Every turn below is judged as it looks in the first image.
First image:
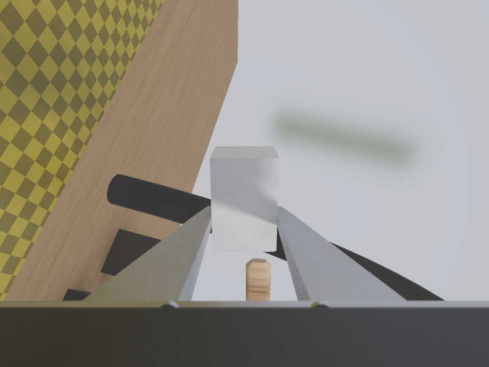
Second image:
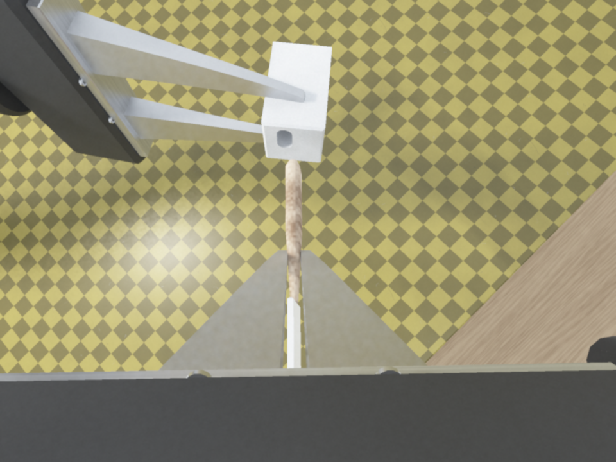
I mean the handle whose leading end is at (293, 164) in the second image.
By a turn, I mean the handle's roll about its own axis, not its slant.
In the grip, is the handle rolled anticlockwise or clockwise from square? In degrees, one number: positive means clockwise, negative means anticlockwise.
6

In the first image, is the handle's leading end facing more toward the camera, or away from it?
Toward

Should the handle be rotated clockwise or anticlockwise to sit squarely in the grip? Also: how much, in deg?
6° anticlockwise
